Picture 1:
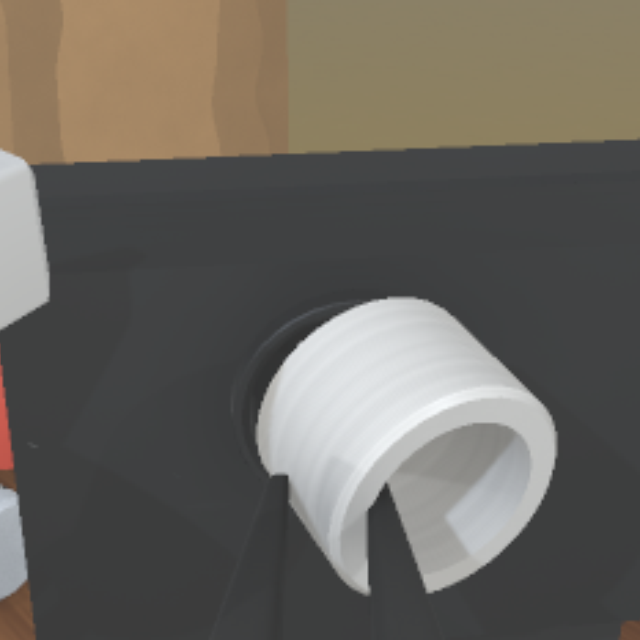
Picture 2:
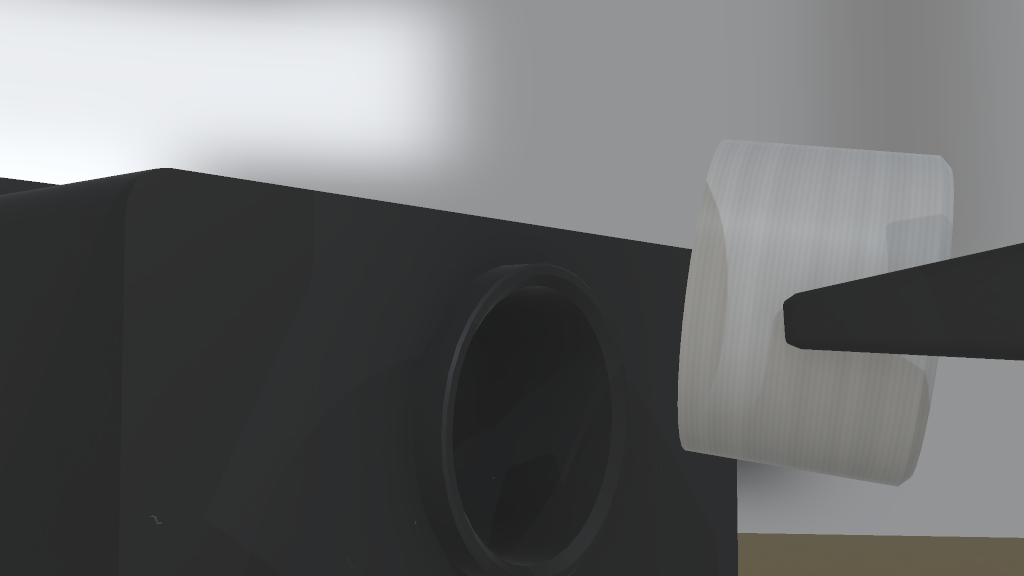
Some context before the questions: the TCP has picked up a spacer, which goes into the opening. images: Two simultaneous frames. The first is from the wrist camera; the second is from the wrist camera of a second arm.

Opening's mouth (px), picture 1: (355, 412)
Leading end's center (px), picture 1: (366, 401)
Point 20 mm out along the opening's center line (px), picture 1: (375, 472)
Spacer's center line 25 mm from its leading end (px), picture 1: (450, 500)
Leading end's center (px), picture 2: (707, 295)
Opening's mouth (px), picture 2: (549, 424)
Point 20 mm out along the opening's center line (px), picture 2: (678, 432)
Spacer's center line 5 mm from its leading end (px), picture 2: (749, 300)
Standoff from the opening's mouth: 25.5 mm
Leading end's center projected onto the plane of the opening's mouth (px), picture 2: (537, 300)
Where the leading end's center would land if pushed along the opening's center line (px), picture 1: (342, 329)
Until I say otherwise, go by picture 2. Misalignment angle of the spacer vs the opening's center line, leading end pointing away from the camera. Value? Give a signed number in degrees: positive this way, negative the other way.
-19
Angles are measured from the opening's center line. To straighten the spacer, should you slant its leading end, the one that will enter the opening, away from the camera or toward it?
away
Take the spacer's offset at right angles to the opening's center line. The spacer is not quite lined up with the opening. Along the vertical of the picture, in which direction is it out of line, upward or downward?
Upward
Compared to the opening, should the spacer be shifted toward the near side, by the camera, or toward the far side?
Toward the far side, 3.1 mm.
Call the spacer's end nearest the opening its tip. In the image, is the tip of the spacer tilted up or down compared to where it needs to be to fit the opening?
up
